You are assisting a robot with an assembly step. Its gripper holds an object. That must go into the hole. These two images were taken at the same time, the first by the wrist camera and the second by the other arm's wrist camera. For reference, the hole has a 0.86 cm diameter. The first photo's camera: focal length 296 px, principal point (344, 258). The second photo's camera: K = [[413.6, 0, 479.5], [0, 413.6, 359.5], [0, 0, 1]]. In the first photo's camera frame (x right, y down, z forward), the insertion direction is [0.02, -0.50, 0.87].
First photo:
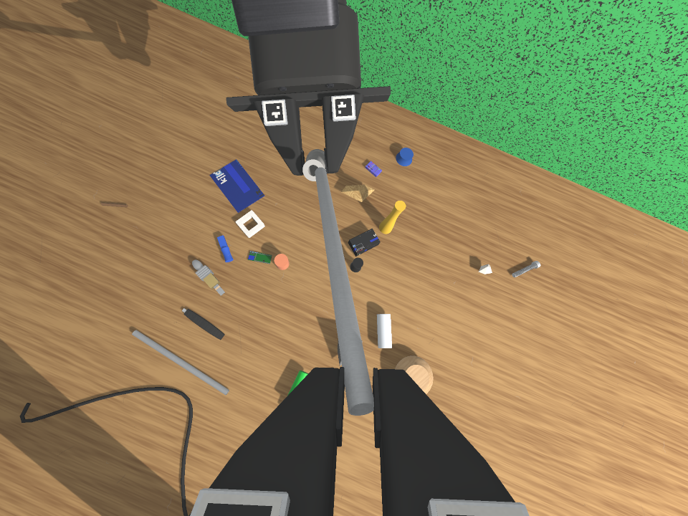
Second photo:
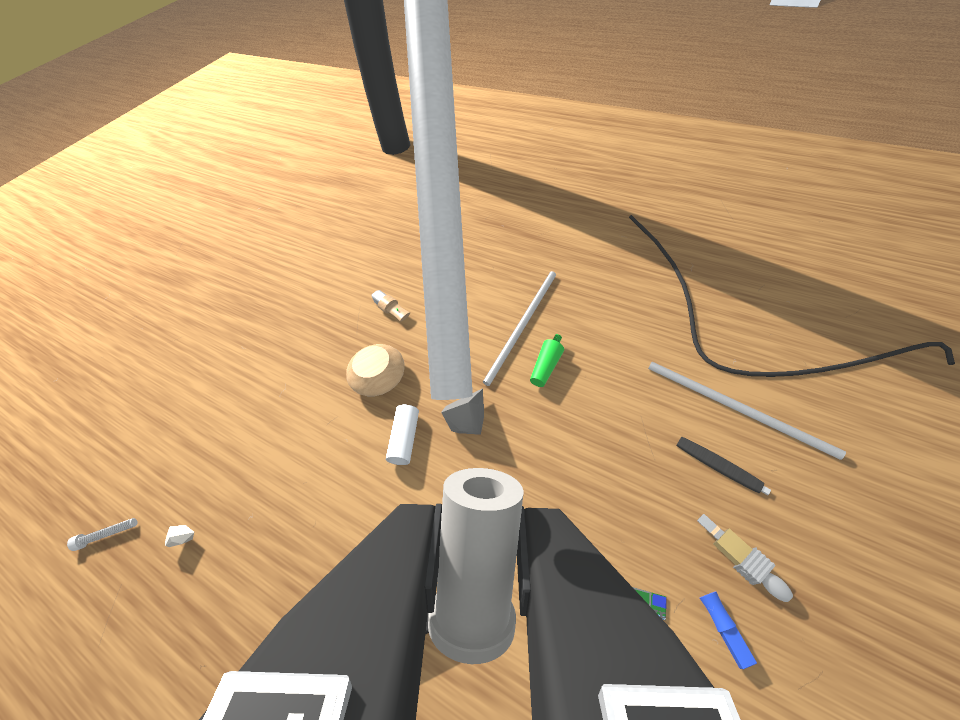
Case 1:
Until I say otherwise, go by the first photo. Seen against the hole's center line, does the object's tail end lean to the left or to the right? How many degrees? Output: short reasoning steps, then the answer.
Tip at (320, 172)
50 mm back along its center line: (326, 208)
If it were straight, that would be at (312, 195)
The difference has a component of 13.3 px to the right
At about 1.75 px/mm, that's 13.3 / 1.75 = 7.6 mm
Its tail end leans asin(7.6 / 50) = 9° that way, so its tip points to the left
Answer: 9° right

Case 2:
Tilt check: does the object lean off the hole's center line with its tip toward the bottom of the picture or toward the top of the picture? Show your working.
Tip at (320, 172)
50 mm back along its center line: (326, 208)
If it were straight, that would be at (312, 195)
The difference has a component of 14.4 px toward the bottom of the picture
At about 1.69 px/mm, that's 14.4 / 1.69 = 8.5 mm
Its tail end leans asin(8.5 / 50) = 10° that way, so its tip points toward the top of the picture
Answer: Up

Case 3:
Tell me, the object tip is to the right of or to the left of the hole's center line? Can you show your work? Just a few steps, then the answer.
Tip at (320, 172), hole at (313, 170)
Gap along the axis ≈ 20.3 mm
Pushed straight in, it lands at (322, 166)
Its miss has a component of 9.6 px to the right
Scale that way ≈ 1.3 px/mm
Offset = 9.6 / 1.3 = 7.4 mm
Answer: Right

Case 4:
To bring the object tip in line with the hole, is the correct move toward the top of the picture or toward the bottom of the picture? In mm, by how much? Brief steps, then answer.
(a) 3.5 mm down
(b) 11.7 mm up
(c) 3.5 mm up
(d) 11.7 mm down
Tip at (320, 172), hole at (313, 170)
Gap along the axis ≈ 20.3 mm
Pushed straight in, it lands at (322, 166)
Its miss has a component of 4.6 px toward the top of the picture
Scale that way ≈ 1.32 px/mm
Offset = 4.6 / 1.32 = 3.5 mm
Answer: a

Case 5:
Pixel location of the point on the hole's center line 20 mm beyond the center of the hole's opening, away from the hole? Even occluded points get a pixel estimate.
(310, 177)

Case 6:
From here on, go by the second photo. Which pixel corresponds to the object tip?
(452, 396)

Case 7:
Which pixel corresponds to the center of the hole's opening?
(483, 487)

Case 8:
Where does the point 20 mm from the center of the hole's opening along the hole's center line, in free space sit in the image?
(491, 396)

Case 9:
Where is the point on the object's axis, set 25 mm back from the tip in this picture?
(443, 264)

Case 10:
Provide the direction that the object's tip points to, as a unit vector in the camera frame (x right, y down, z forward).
[0.06, 1.00, 0.04]

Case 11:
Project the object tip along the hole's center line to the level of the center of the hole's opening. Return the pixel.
(445, 492)
